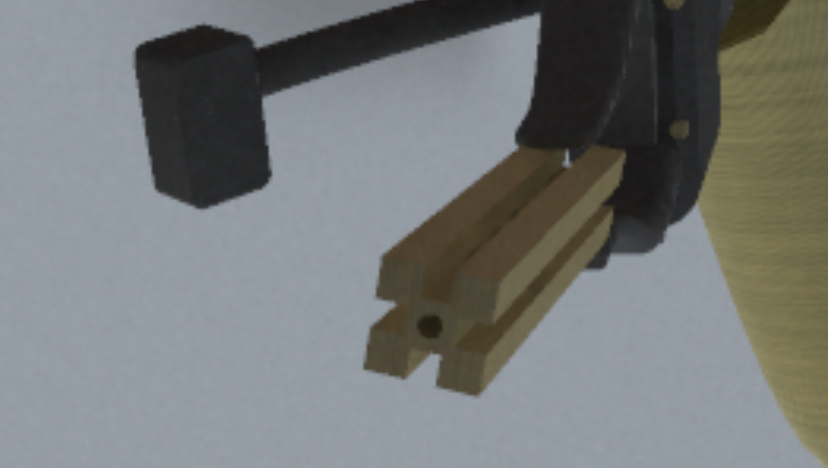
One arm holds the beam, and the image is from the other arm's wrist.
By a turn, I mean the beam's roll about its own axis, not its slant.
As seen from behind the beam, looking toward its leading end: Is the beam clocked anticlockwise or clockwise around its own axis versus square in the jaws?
Anticlockwise
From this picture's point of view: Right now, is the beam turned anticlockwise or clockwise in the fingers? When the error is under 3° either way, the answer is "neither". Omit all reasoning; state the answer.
Clockwise
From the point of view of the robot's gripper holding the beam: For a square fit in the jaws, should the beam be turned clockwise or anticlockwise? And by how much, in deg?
Clockwise, 13°
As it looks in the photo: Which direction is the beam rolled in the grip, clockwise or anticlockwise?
Clockwise
